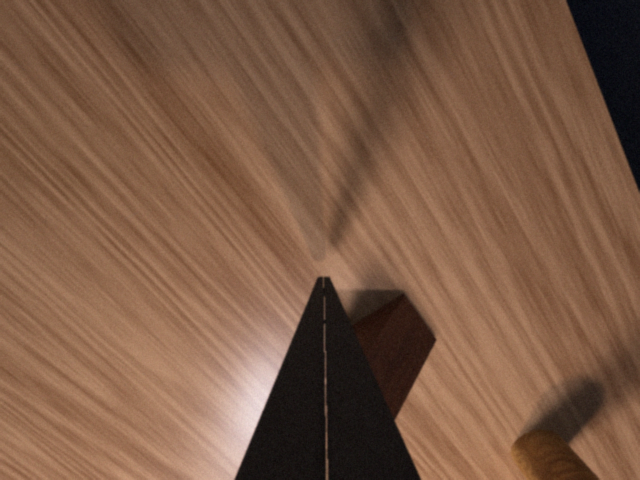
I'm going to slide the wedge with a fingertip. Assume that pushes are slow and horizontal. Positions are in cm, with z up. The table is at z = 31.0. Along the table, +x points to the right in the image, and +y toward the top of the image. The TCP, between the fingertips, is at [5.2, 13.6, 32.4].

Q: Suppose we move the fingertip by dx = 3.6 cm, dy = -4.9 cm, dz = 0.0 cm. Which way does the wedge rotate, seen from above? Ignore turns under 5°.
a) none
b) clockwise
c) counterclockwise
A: a

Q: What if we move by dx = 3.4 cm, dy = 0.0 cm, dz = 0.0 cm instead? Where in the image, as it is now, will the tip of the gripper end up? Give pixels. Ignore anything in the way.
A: [380, 281]
